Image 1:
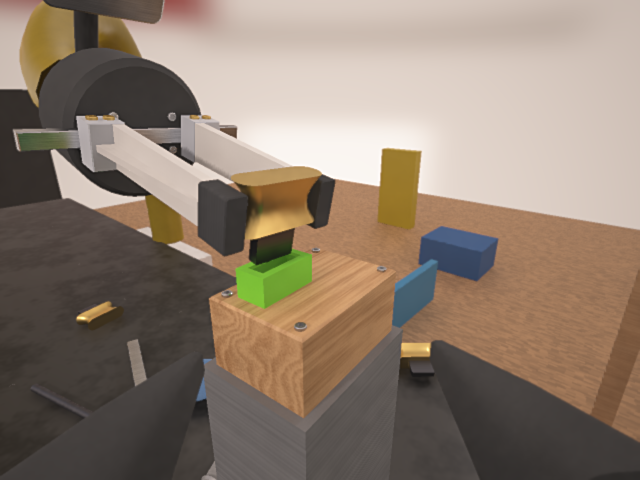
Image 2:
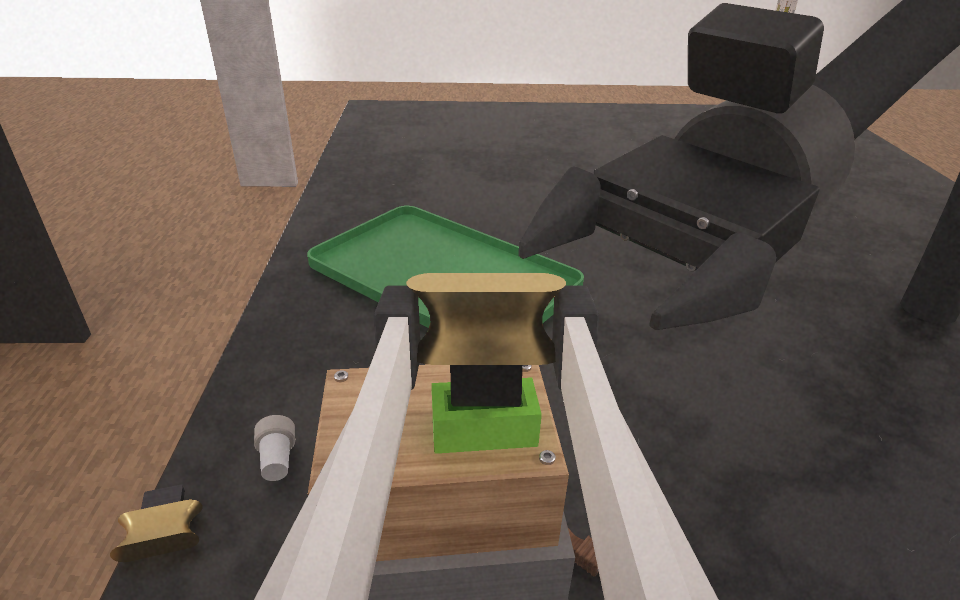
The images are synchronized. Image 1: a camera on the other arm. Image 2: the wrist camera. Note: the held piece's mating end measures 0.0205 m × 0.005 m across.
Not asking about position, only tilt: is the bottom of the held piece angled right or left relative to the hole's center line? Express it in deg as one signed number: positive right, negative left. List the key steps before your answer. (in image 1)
Bottom at [270, 257]
30 mm back along its center line: [277, 193]
If it were straight, that would be at [267, 190]
The difference has a component of 10.1 px right
At about 2.45 px/mm, that's 10.1 / 2.45 = 4.1 mm
Its tail end leans asin(4.1 / 30) = 8° that way, so its bottom points left
So: -8

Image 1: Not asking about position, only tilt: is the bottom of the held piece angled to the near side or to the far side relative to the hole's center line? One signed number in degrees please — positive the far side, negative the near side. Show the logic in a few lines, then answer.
If it were straight, the held piece would be seen about 67° from end-on
It's seen about 60° from end-on
Its tail end leans 67 - 60 = 7° to the near side, so its bottom points to the far side
So: 7

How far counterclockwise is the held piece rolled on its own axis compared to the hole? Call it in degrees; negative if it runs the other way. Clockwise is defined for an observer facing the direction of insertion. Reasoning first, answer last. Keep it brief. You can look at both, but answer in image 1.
Across its bottom, its midline runs from [252, 263] to [286, 251]
Matched to the hole, that would run from [254, 264] to [285, 250]
So it's rolled about 6° clockwise
So: -6

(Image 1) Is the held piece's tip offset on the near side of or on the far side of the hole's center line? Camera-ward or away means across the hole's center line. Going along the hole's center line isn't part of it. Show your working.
Image 1: bottom at [270, 257], hole at [275, 261]
Image 2: bottom at [486, 401], hole at [485, 398]
Let g be the gap along the axis, d the offset away from image 1's camera, and s the offset to the right in image 1
s ≈ -2.1 mm
In image 1 it looks 1.9 mm out along the axis: 0.92 g + 0.4 d = 1.9
In image 2 it looks -1.1 mm out along the axis: 0.73 g - 0.54 d + 0.42 s = -1.1
Solving: g = 1.2 mm, d = 2.0 mm
So: far side
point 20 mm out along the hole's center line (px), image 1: [273, 217]
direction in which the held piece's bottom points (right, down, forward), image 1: [-0.16, 0.88, 0.45]
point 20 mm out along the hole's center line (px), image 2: [486, 346]
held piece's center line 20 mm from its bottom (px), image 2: [486, 341]
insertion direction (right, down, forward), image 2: [-0.02, 0.82, 0.57]
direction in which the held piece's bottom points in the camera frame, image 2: [0.00, 0.92, 0.40]
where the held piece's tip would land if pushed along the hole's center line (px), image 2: [486, 405]
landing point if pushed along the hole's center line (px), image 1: [270, 259]
